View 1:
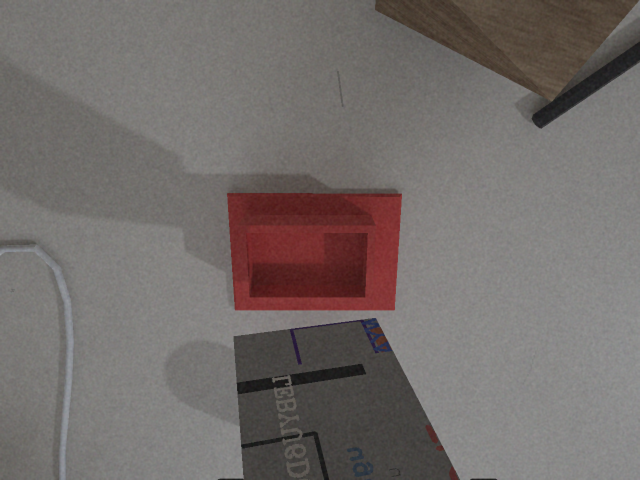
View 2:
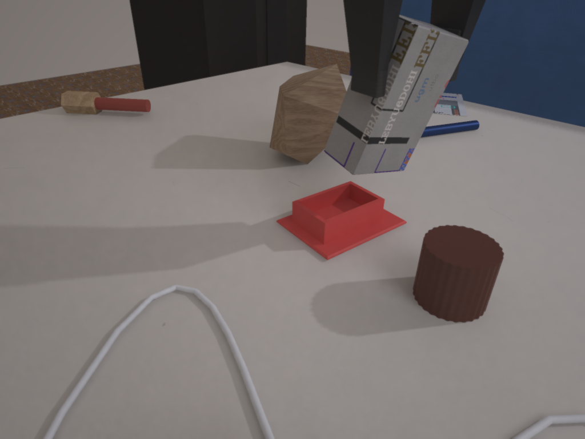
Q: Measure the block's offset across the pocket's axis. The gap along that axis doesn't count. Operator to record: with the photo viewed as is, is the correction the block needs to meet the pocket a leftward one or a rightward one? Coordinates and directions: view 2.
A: Leftward
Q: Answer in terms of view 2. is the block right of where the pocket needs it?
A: yes
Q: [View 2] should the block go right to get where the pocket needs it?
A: no
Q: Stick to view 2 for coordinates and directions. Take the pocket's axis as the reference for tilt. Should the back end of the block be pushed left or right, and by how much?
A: Left, 17°
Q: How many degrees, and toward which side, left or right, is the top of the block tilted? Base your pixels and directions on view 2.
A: 17 degrees, right
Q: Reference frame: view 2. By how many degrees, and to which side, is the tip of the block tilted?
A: 17° to the left
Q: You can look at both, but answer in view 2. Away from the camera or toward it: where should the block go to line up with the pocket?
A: Away from it
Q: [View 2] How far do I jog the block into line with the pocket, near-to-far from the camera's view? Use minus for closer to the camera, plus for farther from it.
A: +11.1 mm
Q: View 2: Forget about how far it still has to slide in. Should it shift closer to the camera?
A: No
